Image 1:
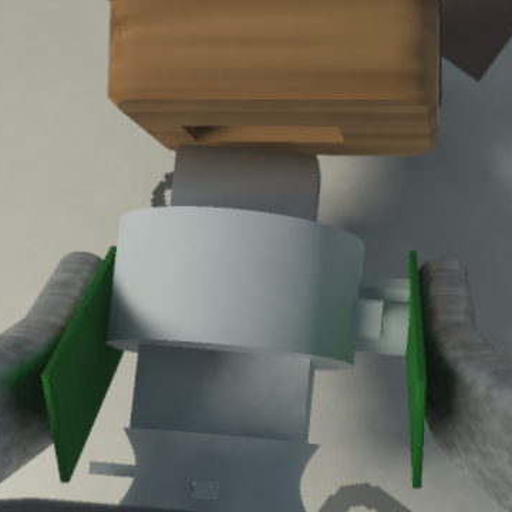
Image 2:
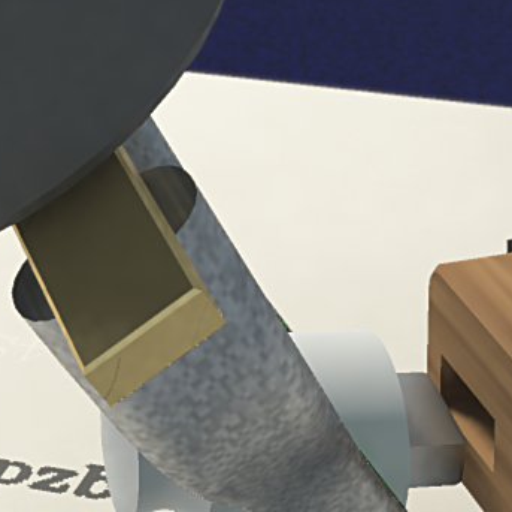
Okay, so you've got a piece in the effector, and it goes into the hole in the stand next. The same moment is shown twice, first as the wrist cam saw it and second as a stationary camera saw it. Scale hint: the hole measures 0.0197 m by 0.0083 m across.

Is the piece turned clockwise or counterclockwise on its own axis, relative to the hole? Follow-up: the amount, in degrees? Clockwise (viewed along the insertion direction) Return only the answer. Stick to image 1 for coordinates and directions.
4° clockwise

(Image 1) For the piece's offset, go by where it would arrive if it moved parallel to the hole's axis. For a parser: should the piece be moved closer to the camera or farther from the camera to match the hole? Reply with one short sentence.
It should be moved closer to the camera.

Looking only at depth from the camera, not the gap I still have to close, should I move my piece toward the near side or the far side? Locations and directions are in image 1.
Toward the near side.

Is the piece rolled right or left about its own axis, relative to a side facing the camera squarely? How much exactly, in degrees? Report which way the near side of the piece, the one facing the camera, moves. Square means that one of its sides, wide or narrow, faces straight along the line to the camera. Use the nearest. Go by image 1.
8° left

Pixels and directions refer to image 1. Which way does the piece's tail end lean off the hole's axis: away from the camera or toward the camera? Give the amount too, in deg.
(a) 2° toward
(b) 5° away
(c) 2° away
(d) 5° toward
d

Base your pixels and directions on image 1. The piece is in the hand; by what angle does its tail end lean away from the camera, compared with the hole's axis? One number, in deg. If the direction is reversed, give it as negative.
-5

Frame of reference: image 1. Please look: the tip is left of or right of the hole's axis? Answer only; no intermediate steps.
left

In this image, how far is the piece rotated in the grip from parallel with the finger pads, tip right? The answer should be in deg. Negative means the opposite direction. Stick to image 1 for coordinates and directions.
4
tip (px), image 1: (251, 157)
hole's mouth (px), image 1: (264, 134)
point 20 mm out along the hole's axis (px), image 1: (260, 290)
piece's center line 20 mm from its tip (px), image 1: (235, 307)
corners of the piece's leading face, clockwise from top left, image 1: (180, 143), (316, 155), (318, 169), (189, 159)
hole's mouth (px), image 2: (466, 411)
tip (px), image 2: (444, 427)
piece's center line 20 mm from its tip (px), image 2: (308, 434)
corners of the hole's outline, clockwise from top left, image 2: (441, 353), (495, 420), (493, 472), (439, 404)
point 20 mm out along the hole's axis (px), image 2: (330, 435)
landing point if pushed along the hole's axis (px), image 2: (459, 424)
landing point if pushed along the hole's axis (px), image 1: (251, 140)
